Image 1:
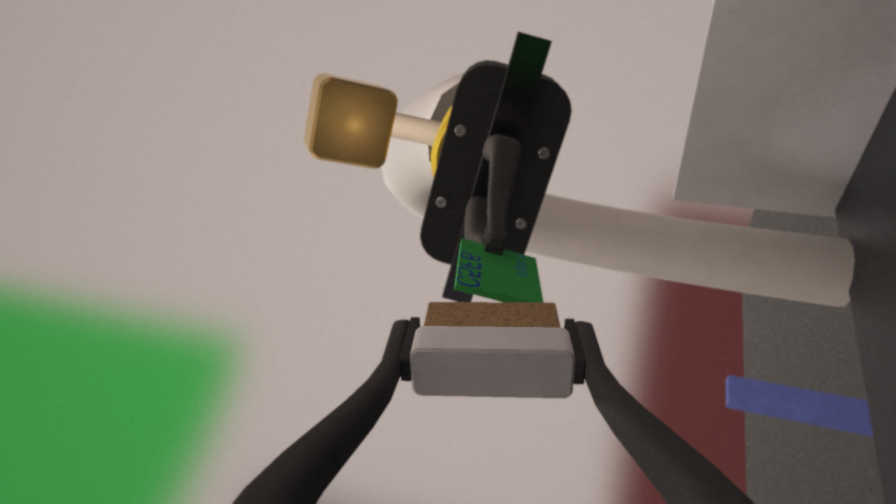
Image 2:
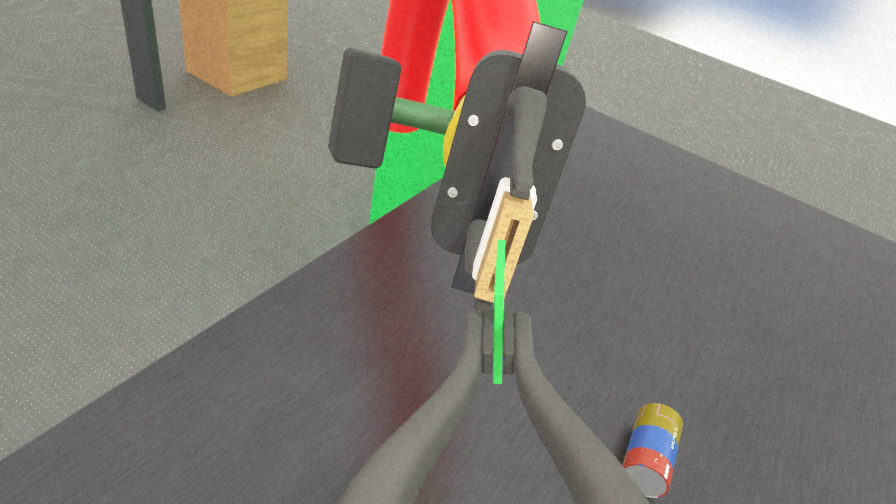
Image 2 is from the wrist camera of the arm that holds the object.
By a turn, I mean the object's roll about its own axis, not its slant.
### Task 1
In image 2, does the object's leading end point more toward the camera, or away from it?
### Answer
away
